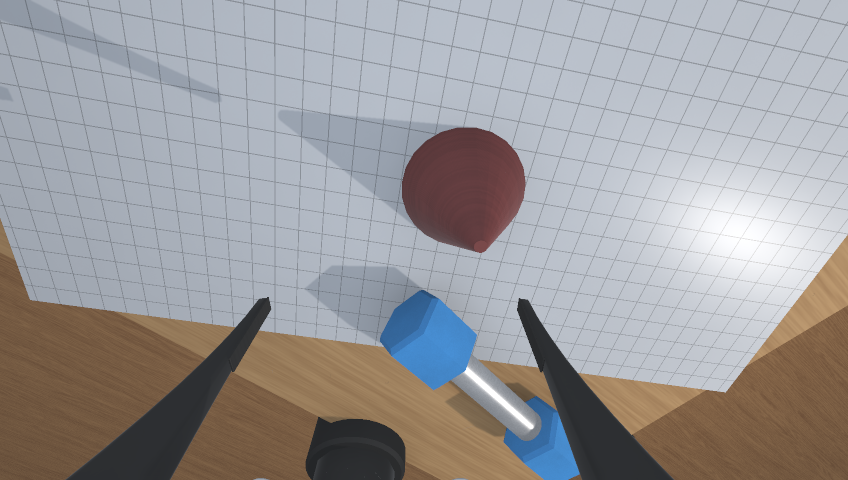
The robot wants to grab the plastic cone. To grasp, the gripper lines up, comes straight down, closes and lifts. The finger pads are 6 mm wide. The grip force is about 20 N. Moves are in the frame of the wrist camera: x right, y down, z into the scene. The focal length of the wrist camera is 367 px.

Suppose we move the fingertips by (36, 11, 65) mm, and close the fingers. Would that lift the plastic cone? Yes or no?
No

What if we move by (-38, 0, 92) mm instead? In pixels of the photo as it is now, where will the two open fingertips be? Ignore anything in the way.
(271, 278) and (421, 278)

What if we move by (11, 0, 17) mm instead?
(311, 296) and (532, 297)
